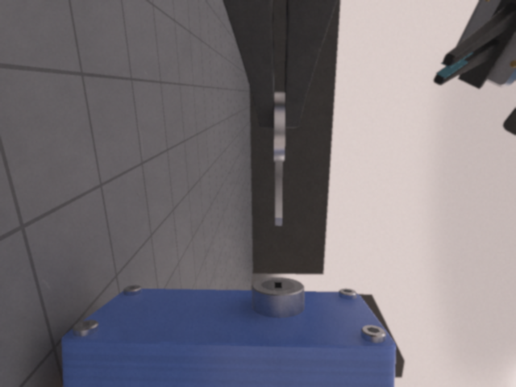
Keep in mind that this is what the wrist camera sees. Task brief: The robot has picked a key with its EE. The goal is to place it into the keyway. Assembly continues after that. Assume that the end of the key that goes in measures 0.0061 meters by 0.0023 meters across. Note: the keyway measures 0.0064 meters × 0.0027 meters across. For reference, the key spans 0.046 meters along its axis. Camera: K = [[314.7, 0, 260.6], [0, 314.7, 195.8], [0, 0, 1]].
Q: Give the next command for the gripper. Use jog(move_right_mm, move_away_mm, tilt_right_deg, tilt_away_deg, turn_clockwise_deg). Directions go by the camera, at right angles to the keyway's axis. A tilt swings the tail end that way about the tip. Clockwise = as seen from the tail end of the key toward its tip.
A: jog(0.0, 0.0, 0, 0, 0)

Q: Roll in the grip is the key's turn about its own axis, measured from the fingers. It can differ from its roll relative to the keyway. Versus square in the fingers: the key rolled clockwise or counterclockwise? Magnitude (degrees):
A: Hard to tell from this view: somewhere between 18° clockwise and 9° counterclockwise. A closer look or another angle would help.
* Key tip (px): x=278, y=225
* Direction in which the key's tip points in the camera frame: [0.00, 1.00, 0.06]
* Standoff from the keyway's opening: 21.7 mm
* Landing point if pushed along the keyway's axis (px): x=278, y=285
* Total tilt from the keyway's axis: 0°
